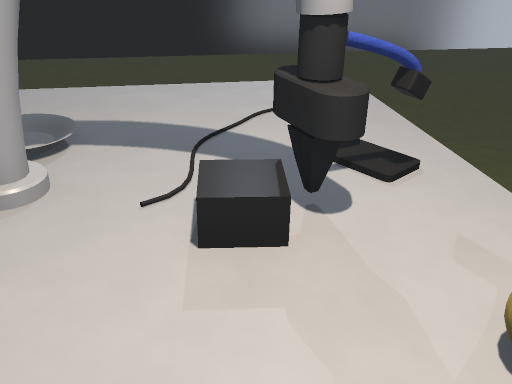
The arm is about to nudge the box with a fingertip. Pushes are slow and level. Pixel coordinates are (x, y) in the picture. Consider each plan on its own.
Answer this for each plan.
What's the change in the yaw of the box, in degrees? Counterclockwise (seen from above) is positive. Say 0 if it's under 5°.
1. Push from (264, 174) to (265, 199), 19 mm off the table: -24
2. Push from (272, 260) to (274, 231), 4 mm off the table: 29
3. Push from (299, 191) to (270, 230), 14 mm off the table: -37
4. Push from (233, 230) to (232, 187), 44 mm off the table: -11
